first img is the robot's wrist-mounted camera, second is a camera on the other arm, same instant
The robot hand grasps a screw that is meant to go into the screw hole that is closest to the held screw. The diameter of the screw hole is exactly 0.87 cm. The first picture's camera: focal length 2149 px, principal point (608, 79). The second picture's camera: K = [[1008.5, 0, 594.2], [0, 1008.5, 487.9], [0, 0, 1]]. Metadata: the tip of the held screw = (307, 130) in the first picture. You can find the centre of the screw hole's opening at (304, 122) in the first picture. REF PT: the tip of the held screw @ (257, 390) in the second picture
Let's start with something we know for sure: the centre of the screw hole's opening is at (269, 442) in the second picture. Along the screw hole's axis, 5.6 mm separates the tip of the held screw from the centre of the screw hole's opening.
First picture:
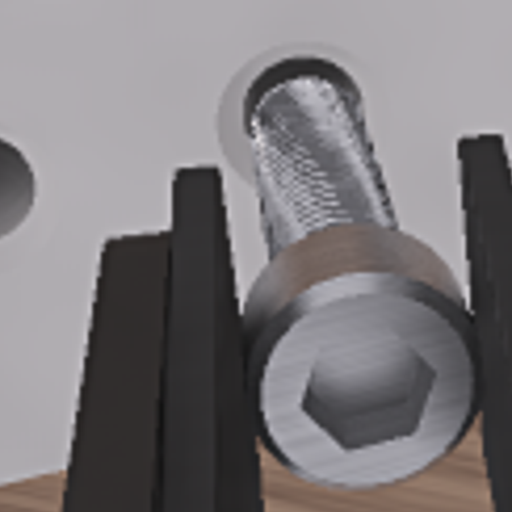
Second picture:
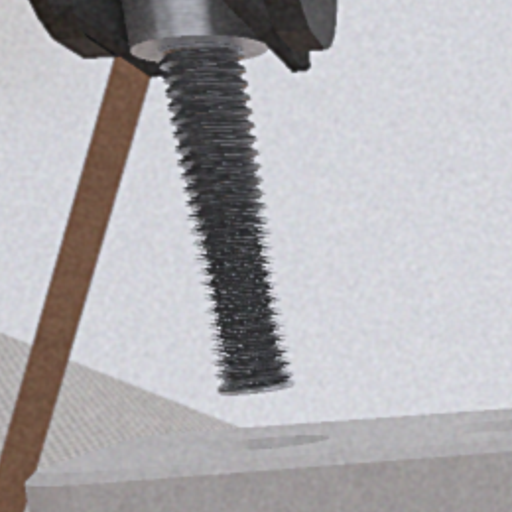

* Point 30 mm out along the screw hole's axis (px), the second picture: (235, 145)

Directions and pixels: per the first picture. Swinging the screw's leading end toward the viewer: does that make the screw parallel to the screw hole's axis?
Yes

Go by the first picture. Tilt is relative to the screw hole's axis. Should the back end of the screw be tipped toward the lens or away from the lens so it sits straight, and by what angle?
Away from the lens, 3°
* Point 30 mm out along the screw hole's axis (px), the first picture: (331, 321)
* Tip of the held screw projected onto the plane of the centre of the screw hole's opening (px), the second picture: (263, 444)

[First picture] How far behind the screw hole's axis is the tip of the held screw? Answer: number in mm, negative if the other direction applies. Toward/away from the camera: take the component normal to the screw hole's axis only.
-2

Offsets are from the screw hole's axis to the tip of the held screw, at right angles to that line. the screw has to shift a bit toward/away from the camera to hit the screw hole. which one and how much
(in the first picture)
away, 2 mm

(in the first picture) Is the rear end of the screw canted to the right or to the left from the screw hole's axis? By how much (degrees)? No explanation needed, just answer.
2° right

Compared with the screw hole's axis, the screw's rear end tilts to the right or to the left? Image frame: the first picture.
Right
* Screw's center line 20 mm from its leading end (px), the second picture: (223, 187)
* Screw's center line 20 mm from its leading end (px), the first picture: (333, 241)
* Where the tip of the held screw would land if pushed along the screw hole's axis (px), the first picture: (303, 98)
